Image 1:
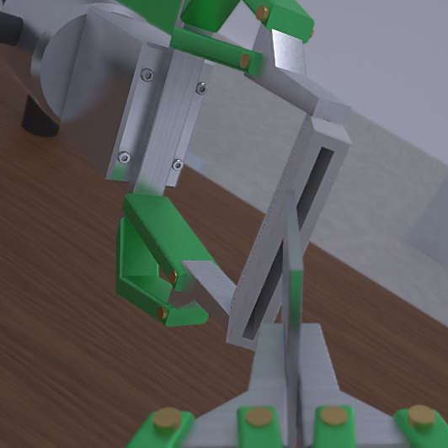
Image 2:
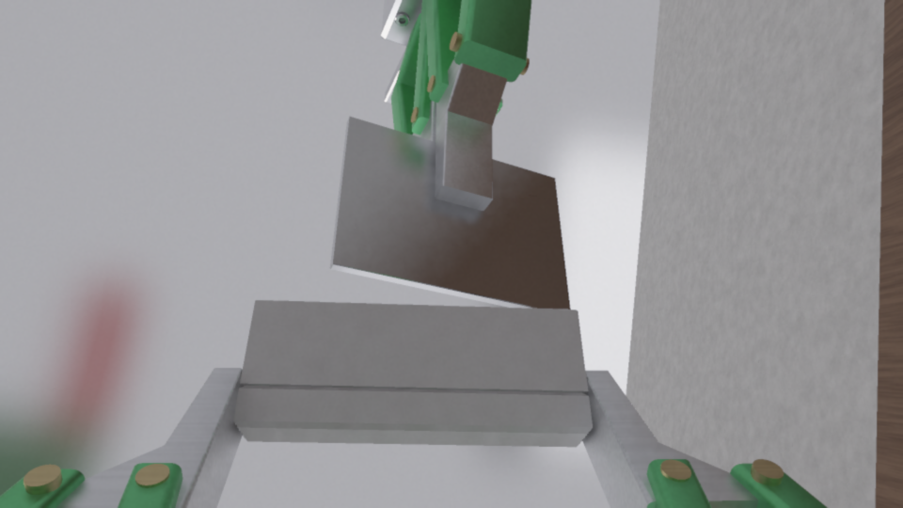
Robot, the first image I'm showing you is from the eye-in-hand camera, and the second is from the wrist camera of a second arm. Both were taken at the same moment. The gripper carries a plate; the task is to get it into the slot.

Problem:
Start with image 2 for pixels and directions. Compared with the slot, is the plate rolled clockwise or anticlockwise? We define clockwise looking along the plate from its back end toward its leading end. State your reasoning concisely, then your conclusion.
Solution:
Across its leading end, its midline runs from x=331, y=266 to x=568, y=317
Matched to the slot, that would run from x=327, y=290 to x=585, y=298
So it's rolled about 20° anticlockwise
Answer: anticlockwise
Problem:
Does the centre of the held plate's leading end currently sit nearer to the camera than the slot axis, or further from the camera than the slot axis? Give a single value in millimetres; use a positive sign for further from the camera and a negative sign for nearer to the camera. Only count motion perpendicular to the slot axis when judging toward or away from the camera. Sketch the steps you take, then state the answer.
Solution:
Image 2: leading end at x=458, y=294, slot at x=418, y=315
Image 1: leading end at x=286, y=294, slot at x=285, y=249
Let g be the gap along the axis, d the offset away from image 2's camera, and s the offset to the right in image 2
s ≈ 8.8 mm
In image 2 it looks 5.1 mm out along the axis: 0.89 g - 0.46 d + 0.02 s = 5.1
In image 1 it looks -0.4 mm across the axis (right is positive): 0.89 d - 0.45 s = -0.4
Solving: g = 7.6 mm, d = 4.0 mm
Answer: 4.0
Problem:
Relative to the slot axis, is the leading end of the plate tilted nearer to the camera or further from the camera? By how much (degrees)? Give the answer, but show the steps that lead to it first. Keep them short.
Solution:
Leading end at x=458, y=294
20 mm back along its center line: x=457, y=223
If it were straight, that would be at x=457, y=223
The difference has a component of 0.0 px further from the camera
At about 2.38 px/mm, that's 0.0 / 2.38 = 0.0 mm
Its back end leans asin(0.0 / 20) = 0° that way
Answer: 0°
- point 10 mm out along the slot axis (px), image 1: x=286, y=266
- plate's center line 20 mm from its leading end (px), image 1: x=288, y=336
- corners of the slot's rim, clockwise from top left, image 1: x=321, y=146, x=334, y=151, x=253, y=340, x=241, y=336
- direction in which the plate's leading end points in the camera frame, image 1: [-0.07, -0.37, 0.92]
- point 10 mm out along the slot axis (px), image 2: x=419, y=276
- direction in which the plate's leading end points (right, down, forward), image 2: [0.00, 0.84, -0.55]
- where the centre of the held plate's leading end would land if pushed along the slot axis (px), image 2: x=458, y=324
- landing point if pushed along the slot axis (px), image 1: x=285, y=281
